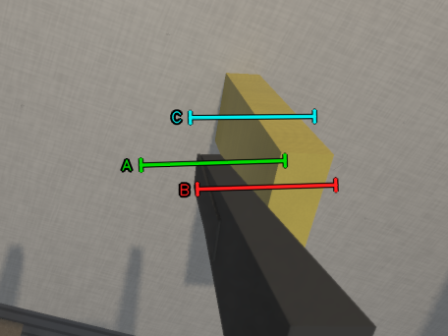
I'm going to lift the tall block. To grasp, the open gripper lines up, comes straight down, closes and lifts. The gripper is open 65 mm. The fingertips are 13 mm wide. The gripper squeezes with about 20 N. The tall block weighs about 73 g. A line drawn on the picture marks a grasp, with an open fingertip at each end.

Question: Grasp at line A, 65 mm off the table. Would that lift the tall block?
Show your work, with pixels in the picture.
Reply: Open fingertips: [141, 165] and [285, 160]
Way in: a finger hits the tall block at [310, 211].
Answer: No
